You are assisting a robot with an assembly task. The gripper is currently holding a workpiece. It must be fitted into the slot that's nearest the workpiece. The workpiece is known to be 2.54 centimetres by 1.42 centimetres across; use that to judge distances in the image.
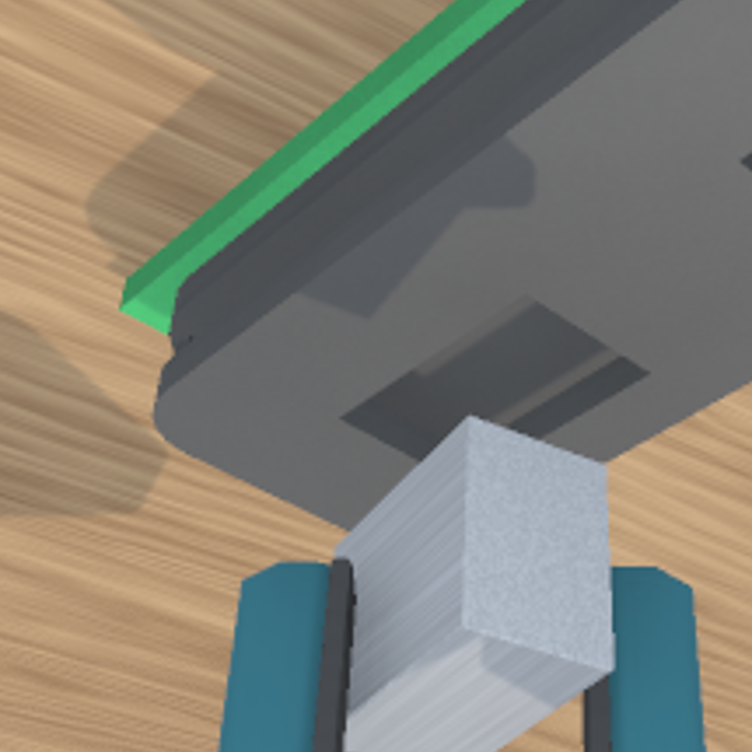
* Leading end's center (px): [465, 505]
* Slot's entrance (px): [491, 396]
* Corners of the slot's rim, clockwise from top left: [338, 418], [525, 293], [651, 373], [462, 484]
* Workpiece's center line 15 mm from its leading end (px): [460, 654]
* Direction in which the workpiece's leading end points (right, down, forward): [0.01, -0.75, 0.66]
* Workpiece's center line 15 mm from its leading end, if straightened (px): [460, 654]
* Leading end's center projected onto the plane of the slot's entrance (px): [471, 305]
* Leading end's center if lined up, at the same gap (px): [487, 590]
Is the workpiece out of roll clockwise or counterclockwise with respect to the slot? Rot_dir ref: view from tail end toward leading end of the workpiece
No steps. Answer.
Counterclockwise
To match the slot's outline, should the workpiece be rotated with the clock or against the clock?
with
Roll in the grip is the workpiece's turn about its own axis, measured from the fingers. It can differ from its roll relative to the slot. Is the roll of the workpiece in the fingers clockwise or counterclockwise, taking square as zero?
Clockwise
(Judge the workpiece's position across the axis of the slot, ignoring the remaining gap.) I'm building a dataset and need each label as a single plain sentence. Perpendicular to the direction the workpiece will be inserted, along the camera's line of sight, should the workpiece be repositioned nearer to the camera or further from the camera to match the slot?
It should be repositioned further from the camera.
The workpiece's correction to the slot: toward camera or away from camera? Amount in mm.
Away from camera, 15 mm.
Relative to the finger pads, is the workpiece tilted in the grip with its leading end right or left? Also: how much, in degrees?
0°
